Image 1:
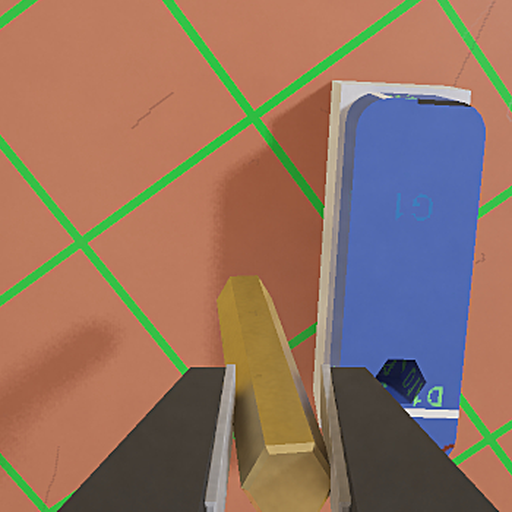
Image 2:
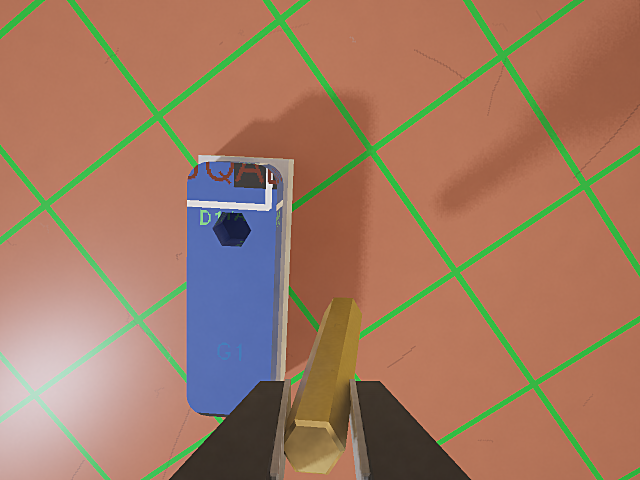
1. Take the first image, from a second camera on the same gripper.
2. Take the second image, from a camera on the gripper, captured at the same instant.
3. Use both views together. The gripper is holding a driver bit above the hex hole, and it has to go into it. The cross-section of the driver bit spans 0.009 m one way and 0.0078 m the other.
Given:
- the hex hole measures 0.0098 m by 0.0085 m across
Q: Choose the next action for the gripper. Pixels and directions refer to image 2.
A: Tilt the driver bit's rear end 6° right, pivoting on its leading end. Roll it 3° clockwise, as seen from its rear end. Move the driver bit 27.9 mm left and 18.8 mm up in the image. Then slide it straight in.
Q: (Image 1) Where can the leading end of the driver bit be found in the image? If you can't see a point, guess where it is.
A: (243,297)
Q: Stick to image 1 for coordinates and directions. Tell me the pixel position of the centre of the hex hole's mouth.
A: (399,381)
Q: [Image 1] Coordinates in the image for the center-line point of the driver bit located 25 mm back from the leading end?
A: (259,360)
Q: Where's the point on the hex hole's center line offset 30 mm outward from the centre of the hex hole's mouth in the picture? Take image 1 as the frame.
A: (443,482)
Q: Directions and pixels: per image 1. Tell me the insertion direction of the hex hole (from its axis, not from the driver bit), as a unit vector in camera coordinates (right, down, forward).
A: [-0.03, -0.16, 0.99]
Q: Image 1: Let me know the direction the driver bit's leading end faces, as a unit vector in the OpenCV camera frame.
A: [-0.13, -0.13, 0.98]
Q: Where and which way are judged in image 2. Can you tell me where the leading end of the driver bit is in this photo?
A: (343,312)
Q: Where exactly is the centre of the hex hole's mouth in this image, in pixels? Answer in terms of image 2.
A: (231,229)
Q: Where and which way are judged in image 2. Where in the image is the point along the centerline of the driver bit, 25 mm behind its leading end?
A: (332,357)
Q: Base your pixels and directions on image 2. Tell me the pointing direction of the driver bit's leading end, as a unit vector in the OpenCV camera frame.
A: [0.13, -0.19, 0.97]
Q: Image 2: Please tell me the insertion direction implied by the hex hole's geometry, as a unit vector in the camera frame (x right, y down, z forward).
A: [0.03, -0.17, 0.98]
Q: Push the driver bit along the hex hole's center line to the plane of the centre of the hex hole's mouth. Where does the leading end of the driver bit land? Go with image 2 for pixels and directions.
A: (343,303)
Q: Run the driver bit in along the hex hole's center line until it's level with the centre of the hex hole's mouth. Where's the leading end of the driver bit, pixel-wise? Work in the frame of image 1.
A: (244,283)
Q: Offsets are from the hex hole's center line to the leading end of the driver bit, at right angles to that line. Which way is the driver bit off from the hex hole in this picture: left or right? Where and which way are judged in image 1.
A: left
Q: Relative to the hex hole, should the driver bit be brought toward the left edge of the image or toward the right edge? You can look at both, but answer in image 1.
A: It should be brought toward the right edge.
